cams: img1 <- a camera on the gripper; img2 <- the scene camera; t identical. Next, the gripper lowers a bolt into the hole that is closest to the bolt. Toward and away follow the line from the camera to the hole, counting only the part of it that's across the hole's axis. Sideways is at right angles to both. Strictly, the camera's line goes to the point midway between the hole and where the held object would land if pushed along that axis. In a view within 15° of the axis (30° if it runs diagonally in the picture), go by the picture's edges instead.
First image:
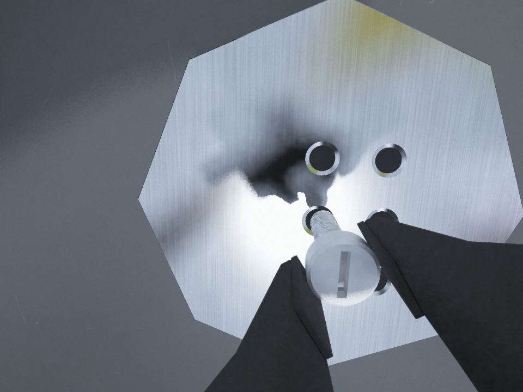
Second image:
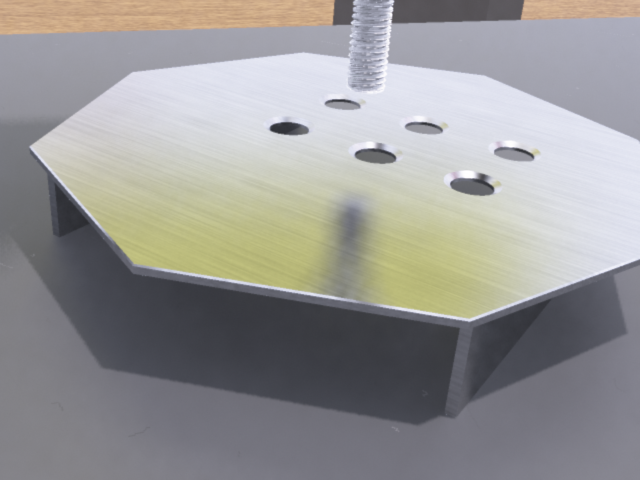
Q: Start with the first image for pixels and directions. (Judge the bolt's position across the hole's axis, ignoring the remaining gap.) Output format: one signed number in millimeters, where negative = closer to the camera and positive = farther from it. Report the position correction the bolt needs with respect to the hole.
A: 5.5
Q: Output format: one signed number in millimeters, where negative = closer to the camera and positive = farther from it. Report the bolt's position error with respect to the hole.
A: -5.5
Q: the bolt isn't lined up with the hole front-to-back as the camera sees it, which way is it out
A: forward, toward the camera
